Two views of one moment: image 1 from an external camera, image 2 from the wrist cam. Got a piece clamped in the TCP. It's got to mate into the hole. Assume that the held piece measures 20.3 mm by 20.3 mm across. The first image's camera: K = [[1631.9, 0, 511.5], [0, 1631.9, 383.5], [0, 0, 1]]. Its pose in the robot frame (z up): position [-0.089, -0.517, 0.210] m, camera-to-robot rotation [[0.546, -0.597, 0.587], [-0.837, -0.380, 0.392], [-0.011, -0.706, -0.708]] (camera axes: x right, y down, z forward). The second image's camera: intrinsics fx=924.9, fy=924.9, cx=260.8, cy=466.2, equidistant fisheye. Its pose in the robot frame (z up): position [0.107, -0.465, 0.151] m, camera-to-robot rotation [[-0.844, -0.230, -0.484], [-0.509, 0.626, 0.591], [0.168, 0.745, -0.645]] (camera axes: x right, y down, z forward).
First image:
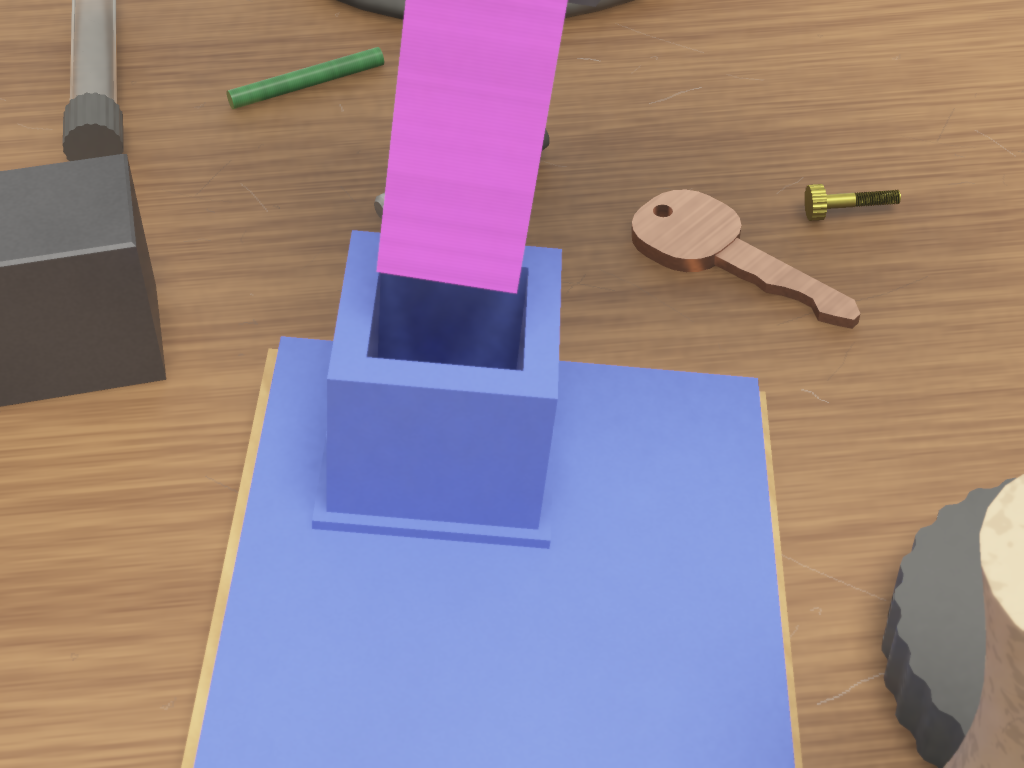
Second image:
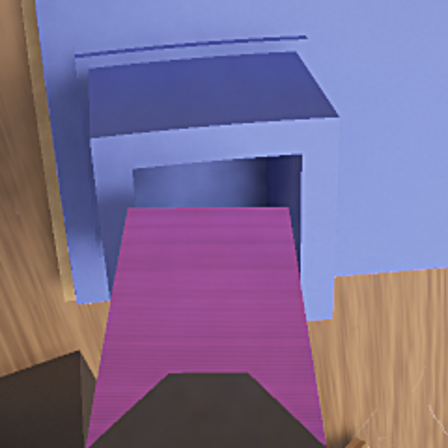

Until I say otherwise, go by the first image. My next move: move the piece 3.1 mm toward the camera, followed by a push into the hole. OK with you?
Not yet. Swing the piece's tail end 3° left and 7° toward the camera, pivoting on its tip. Twist it 2° counterclockwise, as seen from its tail end. Then make that move, and slide it straight in.

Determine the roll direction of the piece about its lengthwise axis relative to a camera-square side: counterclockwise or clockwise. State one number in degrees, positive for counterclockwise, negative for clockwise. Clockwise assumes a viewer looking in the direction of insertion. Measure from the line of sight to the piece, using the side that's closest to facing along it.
-1
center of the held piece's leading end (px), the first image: (453, 244)
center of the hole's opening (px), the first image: (450, 310)
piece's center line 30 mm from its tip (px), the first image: (479, 62)
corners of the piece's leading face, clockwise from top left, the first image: (394, 197), (525, 218), (516, 293), (376, 271)
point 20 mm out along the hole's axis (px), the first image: (458, 208)
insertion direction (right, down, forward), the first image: [-0.08, 0.70, 0.71]
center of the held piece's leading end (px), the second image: (208, 276)
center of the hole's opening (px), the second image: (220, 234)
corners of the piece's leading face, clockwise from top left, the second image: (127, 208), (288, 207), (282, 340), (135, 341)
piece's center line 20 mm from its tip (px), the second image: (207, 361)
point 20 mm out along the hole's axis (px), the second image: (242, 311)
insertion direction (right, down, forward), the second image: [-0.17, -0.68, 0.71]
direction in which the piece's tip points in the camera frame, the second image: [-0.04, -0.65, 0.76]
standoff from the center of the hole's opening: 10.6 mm
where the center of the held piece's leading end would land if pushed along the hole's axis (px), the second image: (199, 238)
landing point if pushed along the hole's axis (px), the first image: (449, 296)

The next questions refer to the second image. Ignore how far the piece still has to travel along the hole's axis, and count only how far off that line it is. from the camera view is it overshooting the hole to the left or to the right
to the left

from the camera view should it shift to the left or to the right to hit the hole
to the right
